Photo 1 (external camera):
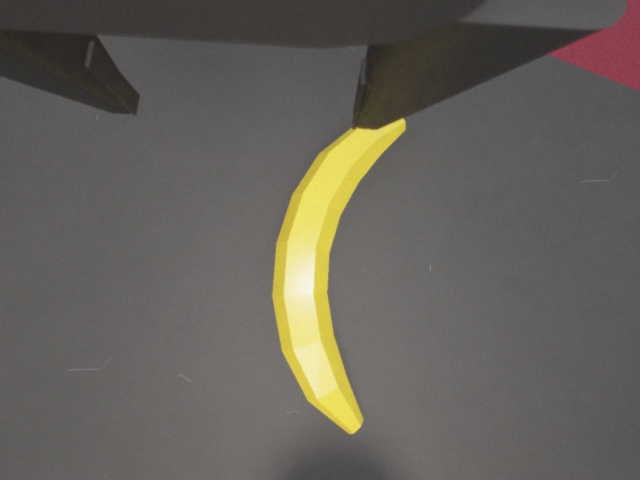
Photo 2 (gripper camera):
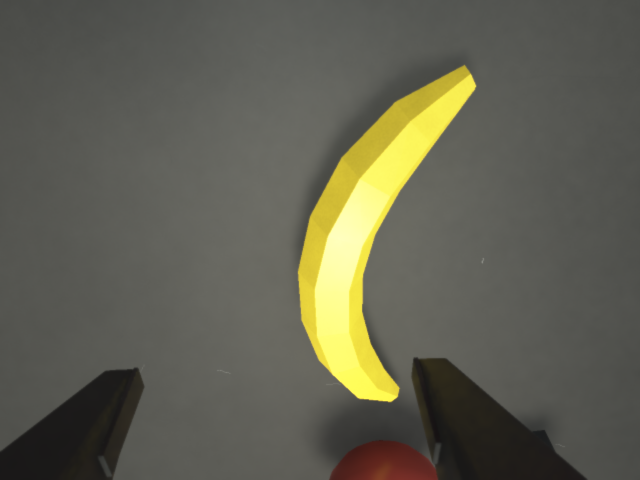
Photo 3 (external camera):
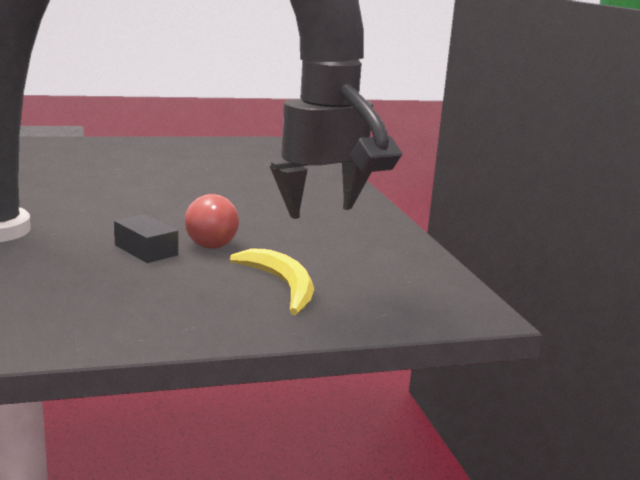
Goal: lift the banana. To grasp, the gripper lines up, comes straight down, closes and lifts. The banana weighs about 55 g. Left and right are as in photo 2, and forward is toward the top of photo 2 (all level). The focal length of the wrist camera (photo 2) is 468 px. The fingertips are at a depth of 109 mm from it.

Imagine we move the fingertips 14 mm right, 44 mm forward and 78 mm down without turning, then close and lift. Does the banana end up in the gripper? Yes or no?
No
